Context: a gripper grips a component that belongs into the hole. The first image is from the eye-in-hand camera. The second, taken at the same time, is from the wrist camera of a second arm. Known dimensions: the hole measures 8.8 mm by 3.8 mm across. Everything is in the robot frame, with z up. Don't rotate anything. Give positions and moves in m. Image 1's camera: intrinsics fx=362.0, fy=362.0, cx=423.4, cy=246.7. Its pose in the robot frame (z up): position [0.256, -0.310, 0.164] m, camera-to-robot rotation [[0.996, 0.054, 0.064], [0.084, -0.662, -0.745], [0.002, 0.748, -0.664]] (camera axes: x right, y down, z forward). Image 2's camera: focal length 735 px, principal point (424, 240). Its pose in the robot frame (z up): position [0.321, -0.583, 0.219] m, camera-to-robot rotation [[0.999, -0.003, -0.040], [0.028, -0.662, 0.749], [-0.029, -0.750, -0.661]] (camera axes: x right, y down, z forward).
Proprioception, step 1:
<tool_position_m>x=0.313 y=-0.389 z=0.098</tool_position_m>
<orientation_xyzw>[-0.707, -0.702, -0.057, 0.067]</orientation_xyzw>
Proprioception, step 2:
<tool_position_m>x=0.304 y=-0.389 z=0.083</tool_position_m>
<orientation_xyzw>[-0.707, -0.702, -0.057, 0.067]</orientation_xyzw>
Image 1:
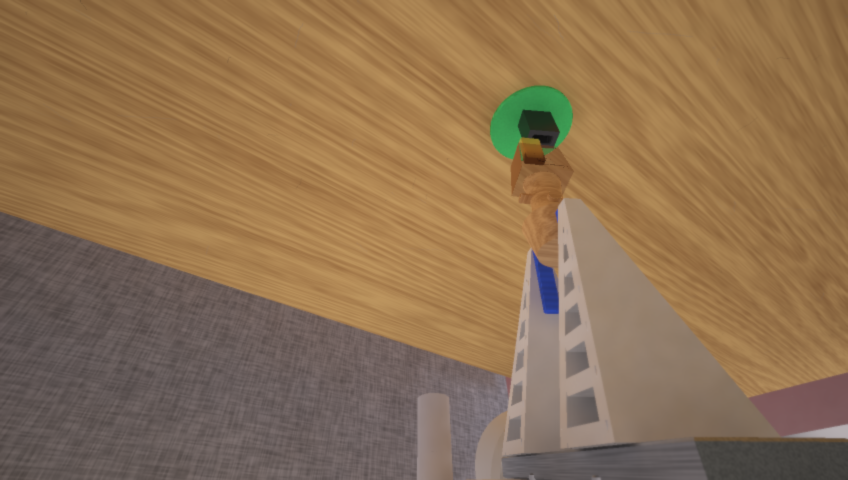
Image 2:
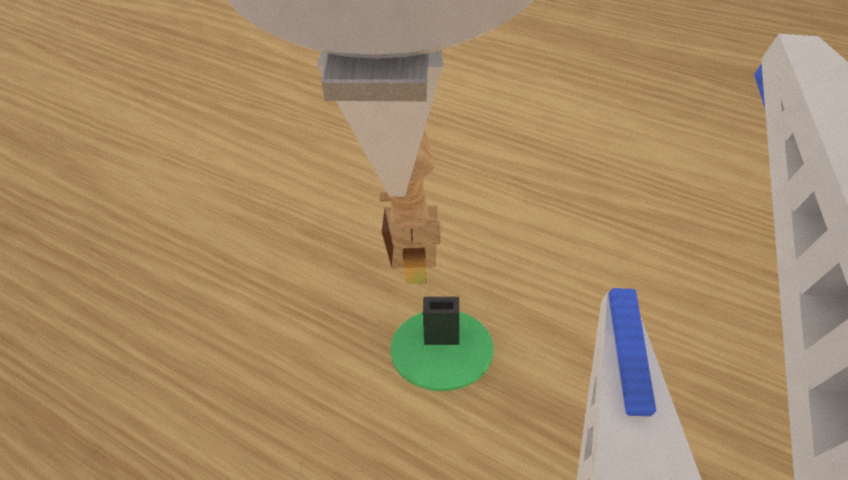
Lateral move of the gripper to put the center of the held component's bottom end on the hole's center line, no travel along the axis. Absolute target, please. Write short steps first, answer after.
Now at x=0.304 y=-0.389 z=0.083
Move by x=0.009 y=-0.004 z=0.000
x: 0.304 + 0.009 = 0.313
y: -0.389 - 0.004 = -0.393
z: 0.083 + 0.000 = 0.083
Answer: x=0.313 y=-0.393 z=0.083
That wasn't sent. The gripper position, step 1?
x=0.313 y=-0.389 z=0.098
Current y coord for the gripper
-0.389
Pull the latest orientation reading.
[-0.707, -0.702, -0.057, 0.067]
